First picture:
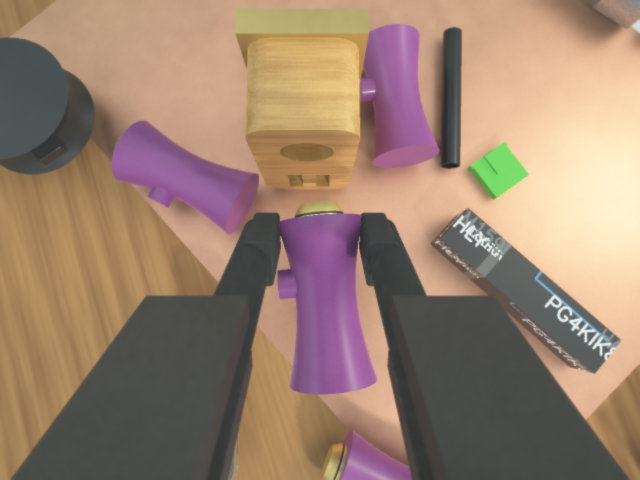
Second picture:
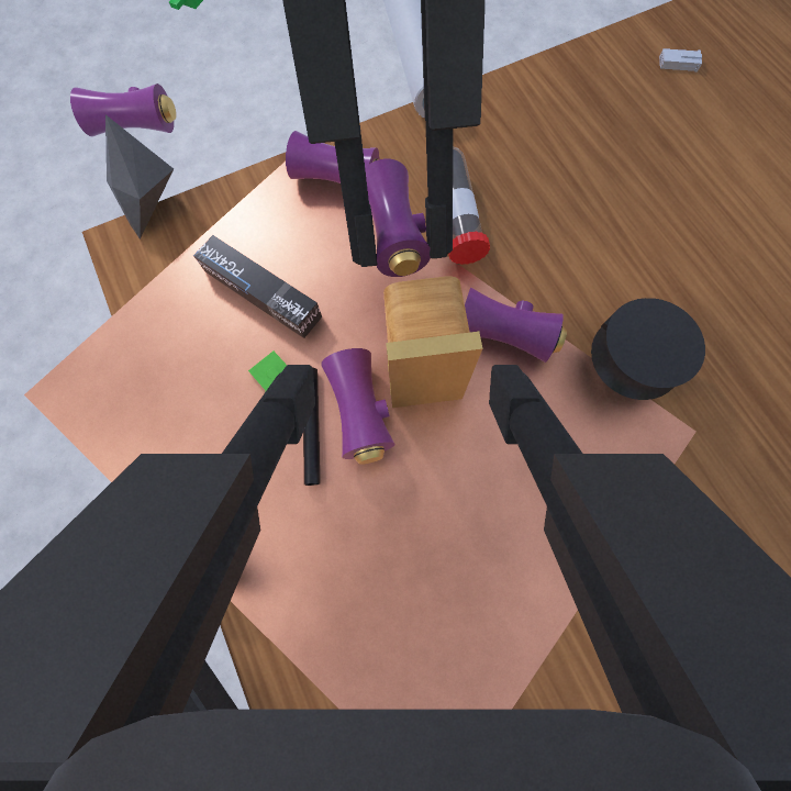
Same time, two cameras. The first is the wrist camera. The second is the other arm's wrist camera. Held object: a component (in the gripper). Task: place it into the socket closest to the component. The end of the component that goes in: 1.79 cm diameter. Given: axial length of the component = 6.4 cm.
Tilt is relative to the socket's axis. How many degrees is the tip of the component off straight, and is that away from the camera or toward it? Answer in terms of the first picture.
4°, toward the camera

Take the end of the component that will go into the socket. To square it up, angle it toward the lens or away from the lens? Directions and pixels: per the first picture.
Away from the lens

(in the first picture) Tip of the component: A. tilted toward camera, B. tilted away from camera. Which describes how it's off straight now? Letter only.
A

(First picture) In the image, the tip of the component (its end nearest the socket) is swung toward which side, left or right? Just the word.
left

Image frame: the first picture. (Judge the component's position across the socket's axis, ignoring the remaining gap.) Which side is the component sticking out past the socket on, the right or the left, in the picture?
right

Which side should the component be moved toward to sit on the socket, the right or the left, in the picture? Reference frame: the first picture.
left

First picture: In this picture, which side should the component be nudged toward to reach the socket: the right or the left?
It should be nudged toward the left.
